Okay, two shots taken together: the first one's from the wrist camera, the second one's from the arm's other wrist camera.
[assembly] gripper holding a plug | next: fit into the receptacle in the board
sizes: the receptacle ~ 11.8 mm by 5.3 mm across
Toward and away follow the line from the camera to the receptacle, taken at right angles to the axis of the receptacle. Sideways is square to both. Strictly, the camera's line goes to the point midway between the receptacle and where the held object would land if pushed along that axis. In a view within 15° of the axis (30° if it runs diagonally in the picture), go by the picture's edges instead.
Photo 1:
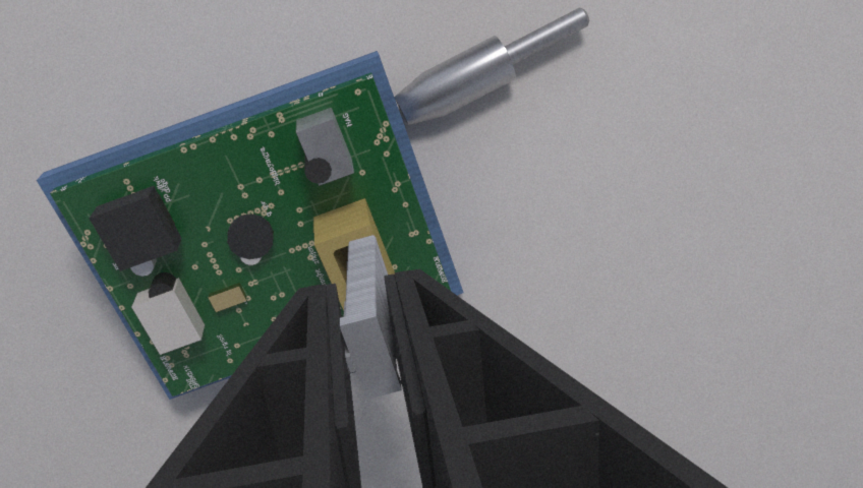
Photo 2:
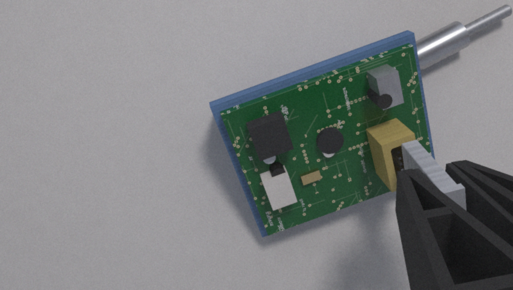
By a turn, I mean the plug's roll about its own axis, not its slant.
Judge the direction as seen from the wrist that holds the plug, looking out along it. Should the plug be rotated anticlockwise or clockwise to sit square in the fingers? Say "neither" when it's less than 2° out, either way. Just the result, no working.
clockwise

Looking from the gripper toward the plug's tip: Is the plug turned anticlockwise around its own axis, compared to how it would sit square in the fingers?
yes
